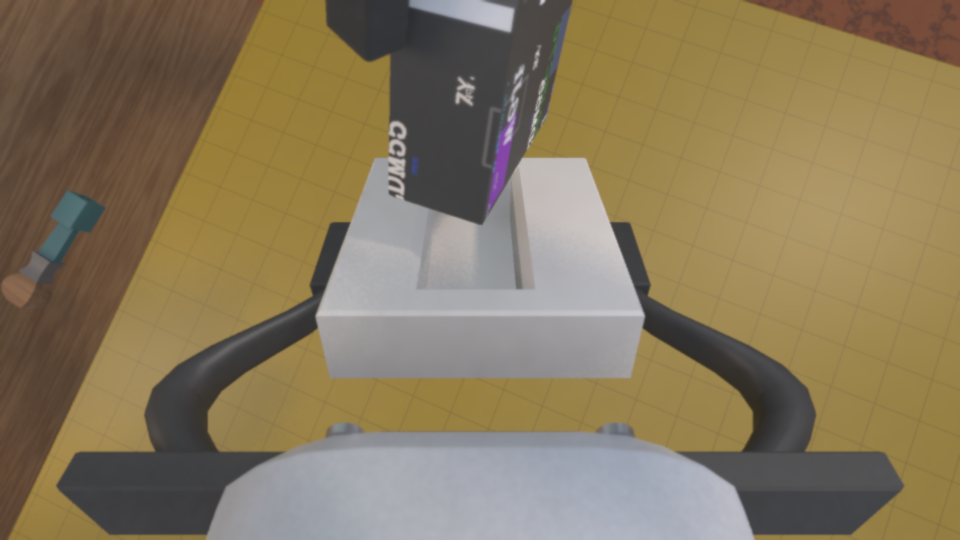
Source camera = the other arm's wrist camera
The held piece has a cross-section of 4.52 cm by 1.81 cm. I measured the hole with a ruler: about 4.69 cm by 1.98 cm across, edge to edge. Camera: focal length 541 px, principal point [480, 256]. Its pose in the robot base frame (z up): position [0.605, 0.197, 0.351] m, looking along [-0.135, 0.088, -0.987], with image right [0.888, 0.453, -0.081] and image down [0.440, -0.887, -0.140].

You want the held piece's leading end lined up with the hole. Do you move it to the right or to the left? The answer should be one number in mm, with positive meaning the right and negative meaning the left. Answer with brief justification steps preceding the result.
Leading end at [477, 154], hole at [471, 216]
Gap along the axis ≈ 13.3 mm
Pushed straight in, it lands at [477, 210]
Its miss has a component of 6.3 px to the right
Scale that way ≈ 4.53 px/mm
Offset = 6.3 / 4.53 = 1.4 mm
Answer: -1.4
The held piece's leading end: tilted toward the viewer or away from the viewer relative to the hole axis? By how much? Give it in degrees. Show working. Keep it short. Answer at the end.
If it were straight, the held piece would be seen about 66° from end-on
It's seen about 59° from end-on
Its back end leans 66 - 59 = 7° toward the viewer, so its leading end points away from the viewer
Answer: 7° away
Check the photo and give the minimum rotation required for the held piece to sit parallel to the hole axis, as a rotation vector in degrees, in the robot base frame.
[-4, -7, 6]
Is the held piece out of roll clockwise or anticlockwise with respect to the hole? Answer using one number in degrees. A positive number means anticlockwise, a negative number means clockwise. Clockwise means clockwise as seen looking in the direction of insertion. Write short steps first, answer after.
Across its leading end, its midline runs from [440, 143] to [514, 165]
Matched to the hole, that would run from [437, 150] to [516, 159]
So it's rolled about 19° clockwise
Answer: -19
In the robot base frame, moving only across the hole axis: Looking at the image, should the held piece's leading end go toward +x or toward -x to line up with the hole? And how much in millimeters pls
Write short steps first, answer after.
Move to the right ≈ -1.4 mm, along [0.88, 0.46, -0.09]
Move away from the viewer ≈ -2.9 mm, along [-0.37, 0.57, -0.73]
x: -1.4 × 0.88 + -2.9 × -0.37 = -0.2 mm
Answer: 0.2 mm -x
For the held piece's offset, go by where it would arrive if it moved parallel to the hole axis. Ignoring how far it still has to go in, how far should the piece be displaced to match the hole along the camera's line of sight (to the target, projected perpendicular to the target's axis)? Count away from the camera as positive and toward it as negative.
-2.9 mm
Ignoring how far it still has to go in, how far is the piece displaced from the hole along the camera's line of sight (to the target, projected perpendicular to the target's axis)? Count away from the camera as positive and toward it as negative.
+2.9 mm
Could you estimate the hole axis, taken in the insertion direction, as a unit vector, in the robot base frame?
[0.28, -0.68, -0.68]
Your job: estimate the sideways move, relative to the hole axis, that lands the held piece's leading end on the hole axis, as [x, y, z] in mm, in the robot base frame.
[-0.1, -2.3, 2.3]
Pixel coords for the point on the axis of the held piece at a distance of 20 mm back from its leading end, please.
[490, 61]
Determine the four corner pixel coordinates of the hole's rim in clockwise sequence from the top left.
[433, 169], [511, 169], [523, 282], [415, 282]
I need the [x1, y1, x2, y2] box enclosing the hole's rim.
[415, 169, 523, 282]
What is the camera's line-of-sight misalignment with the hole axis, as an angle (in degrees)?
59
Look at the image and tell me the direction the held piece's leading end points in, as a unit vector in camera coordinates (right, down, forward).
[-0.12, 0.74, 0.67]
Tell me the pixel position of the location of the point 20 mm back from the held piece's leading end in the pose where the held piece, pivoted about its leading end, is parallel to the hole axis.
[476, 55]
